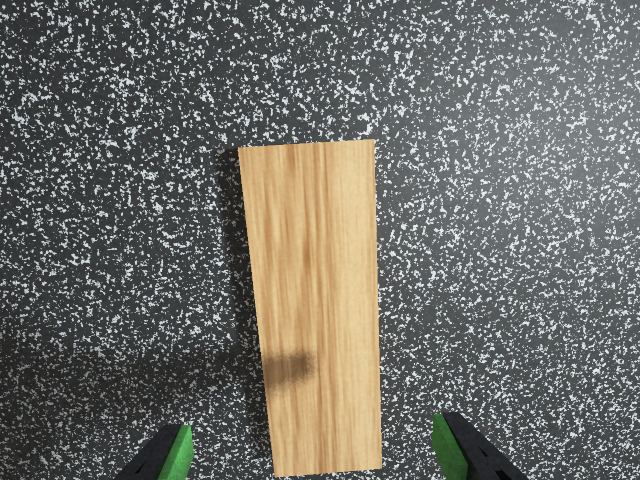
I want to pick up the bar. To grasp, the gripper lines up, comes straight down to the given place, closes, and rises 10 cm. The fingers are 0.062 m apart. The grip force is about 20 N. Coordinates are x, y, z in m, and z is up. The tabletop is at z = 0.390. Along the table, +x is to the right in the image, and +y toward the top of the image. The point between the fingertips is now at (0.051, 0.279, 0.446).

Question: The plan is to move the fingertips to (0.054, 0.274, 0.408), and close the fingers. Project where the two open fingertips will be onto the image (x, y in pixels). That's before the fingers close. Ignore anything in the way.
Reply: (234, 369) and (403, 363)

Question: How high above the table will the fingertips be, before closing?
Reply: 0.018 m

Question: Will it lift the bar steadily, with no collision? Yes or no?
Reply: No
